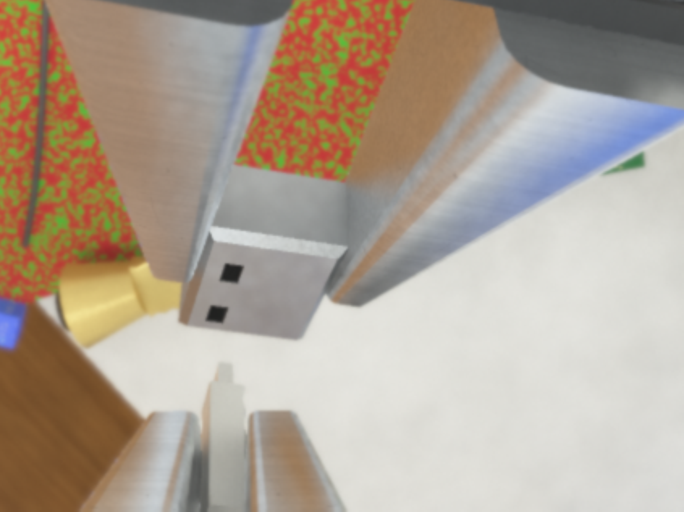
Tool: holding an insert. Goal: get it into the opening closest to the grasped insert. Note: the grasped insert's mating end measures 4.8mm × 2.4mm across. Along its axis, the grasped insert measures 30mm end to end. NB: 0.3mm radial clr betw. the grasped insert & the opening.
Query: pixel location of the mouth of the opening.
(231, 273)
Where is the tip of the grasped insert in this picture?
(222, 372)
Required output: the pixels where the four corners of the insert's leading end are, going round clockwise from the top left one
(218, 360), (233, 362), (226, 384), (212, 382)
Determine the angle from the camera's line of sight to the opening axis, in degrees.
56.0 degrees
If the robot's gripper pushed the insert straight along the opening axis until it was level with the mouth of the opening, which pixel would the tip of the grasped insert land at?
(227, 286)
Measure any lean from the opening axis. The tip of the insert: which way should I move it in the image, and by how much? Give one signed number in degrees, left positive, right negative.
-2.3°
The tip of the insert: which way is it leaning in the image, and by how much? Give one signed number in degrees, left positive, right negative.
2.3°
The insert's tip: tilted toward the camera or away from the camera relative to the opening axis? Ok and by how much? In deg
away, 20.3 degrees
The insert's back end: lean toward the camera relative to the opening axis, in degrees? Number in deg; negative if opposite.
20.3
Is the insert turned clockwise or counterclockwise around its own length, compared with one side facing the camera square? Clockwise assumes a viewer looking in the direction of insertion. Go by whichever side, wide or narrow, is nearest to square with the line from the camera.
clockwise
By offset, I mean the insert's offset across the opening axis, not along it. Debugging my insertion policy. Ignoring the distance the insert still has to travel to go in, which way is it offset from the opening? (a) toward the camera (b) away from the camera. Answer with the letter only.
b
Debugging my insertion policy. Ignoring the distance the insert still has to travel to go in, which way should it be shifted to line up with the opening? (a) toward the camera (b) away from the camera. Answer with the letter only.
a
